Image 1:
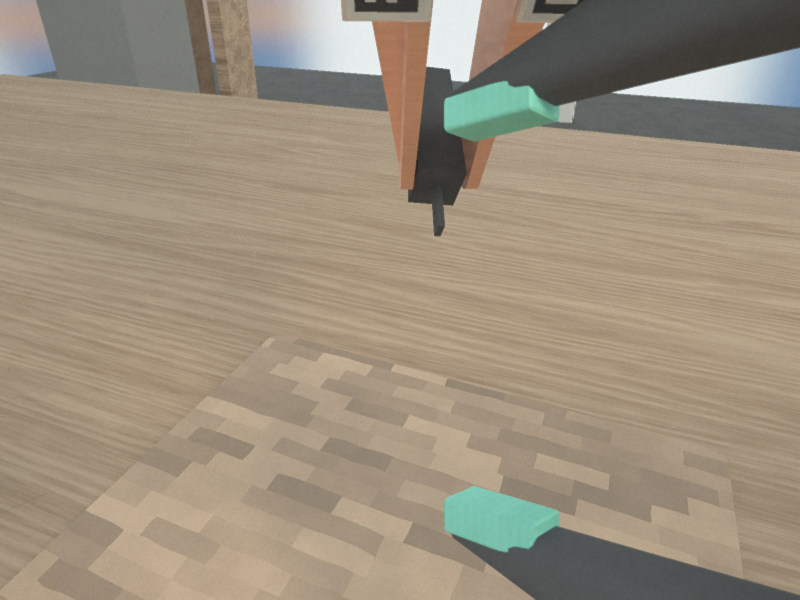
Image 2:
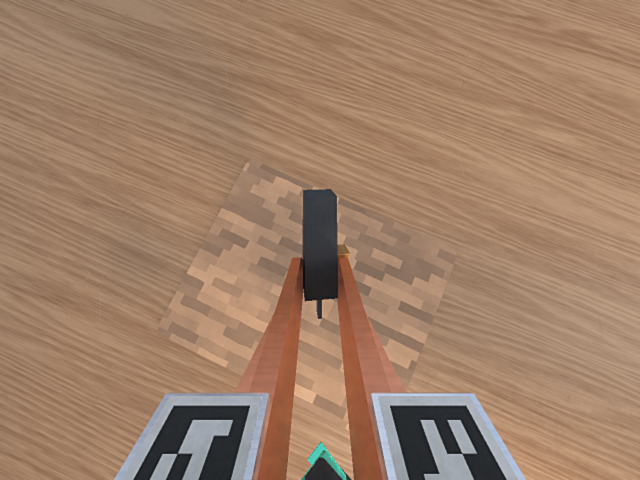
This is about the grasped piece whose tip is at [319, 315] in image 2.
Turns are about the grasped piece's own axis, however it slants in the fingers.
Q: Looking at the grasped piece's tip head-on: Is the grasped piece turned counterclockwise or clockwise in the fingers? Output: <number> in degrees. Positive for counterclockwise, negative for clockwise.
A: -8
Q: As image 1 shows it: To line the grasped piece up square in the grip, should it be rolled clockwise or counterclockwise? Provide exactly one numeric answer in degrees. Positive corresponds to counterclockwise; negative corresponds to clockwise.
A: 8
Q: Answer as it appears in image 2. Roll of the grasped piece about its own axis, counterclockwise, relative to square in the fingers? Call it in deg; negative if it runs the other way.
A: 8
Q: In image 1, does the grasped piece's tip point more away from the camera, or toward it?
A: Toward
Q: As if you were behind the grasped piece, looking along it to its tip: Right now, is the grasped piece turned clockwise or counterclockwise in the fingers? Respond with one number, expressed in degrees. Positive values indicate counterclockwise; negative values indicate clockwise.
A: 8
